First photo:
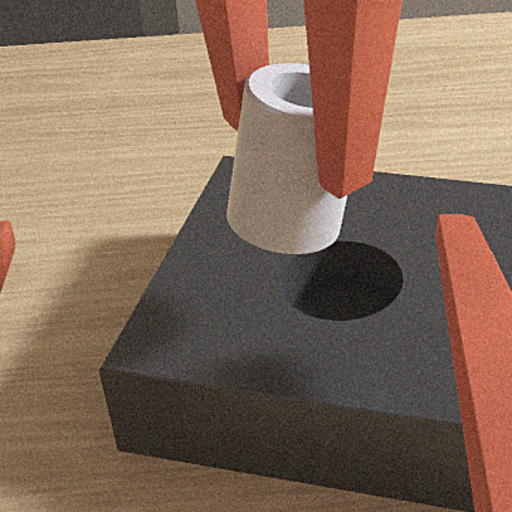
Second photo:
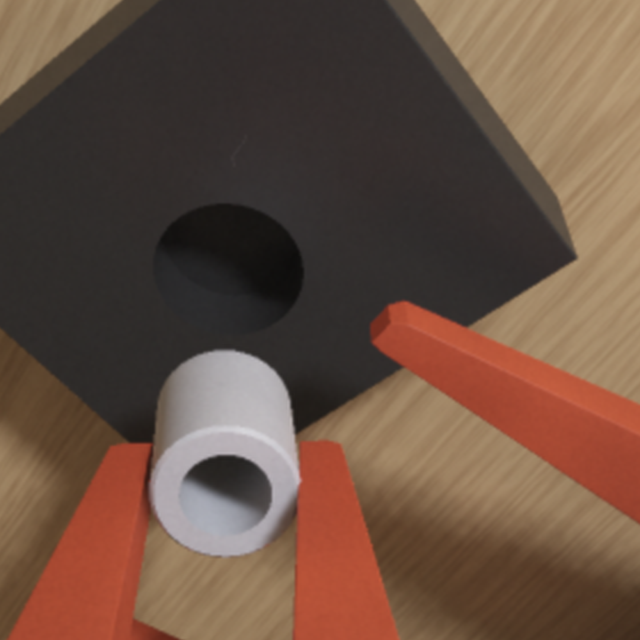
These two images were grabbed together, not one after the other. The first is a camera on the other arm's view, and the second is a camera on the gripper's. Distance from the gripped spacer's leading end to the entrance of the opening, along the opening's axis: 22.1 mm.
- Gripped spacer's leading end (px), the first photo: [283, 219]
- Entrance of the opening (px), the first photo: [341, 278]
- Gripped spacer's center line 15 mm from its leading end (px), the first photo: [295, 152]
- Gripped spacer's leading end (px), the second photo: [224, 411]
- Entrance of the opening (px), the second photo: [228, 271]
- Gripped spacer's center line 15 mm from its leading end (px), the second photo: [225, 454]
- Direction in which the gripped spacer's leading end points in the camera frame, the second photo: [-0.10, -0.45, 0.89]
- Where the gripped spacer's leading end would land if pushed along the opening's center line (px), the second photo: [233, 337]
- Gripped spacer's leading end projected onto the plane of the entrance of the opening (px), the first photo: [290, 307]
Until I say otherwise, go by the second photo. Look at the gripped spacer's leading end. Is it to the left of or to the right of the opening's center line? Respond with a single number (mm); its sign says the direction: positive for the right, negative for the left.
2.2
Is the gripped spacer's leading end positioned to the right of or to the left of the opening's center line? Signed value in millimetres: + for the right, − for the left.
2.2
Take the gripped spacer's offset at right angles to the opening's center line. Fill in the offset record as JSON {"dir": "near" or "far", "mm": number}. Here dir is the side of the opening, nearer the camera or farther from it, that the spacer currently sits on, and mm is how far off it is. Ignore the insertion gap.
{"dir": "far", "mm": 13.2}
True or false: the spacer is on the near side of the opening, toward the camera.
False
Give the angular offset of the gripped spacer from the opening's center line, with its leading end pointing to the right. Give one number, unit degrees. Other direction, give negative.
-3
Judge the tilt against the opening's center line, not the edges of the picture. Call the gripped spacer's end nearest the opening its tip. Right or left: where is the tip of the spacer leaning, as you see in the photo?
left
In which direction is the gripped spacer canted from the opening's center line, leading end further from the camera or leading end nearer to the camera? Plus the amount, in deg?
12 degrees further
